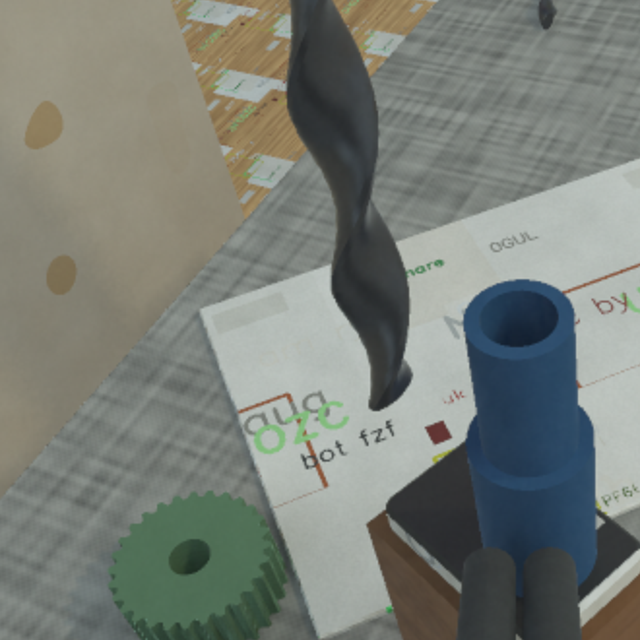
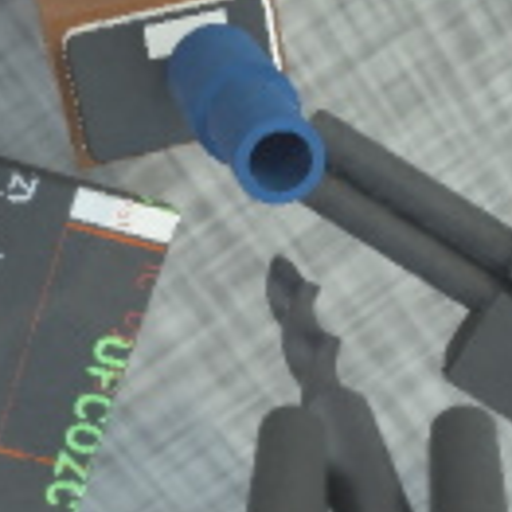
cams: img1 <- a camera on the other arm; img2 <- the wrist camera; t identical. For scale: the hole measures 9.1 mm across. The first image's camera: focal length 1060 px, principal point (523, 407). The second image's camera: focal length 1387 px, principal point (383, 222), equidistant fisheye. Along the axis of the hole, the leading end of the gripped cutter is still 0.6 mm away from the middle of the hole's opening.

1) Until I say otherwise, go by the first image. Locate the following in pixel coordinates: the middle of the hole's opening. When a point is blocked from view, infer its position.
(518, 318)
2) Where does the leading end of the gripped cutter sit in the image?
(390, 388)
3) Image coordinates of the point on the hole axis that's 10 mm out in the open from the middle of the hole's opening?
(512, 252)
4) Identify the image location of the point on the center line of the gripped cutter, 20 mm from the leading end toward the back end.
(358, 231)
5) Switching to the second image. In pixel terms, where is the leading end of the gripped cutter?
(288, 276)
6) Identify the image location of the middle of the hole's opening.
(280, 161)
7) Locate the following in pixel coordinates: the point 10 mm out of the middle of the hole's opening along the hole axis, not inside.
(297, 185)
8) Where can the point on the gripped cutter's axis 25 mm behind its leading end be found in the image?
(311, 343)
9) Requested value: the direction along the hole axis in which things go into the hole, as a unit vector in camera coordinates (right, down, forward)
[-0.29, -0.36, 0.89]
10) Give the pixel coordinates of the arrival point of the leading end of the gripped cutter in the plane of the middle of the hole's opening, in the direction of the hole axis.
(287, 275)
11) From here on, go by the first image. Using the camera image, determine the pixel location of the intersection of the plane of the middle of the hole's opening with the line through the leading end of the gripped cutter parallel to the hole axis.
(391, 392)
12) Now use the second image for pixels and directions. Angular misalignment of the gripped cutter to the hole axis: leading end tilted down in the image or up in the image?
Down
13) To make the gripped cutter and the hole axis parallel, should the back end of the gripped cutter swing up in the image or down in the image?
Down
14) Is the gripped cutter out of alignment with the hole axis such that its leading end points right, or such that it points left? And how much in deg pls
7° right
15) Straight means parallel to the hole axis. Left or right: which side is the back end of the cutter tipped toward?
Left
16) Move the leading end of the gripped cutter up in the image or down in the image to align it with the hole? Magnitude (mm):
17.3 mm up
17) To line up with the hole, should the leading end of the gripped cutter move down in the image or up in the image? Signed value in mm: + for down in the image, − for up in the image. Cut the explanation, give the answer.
-17.3
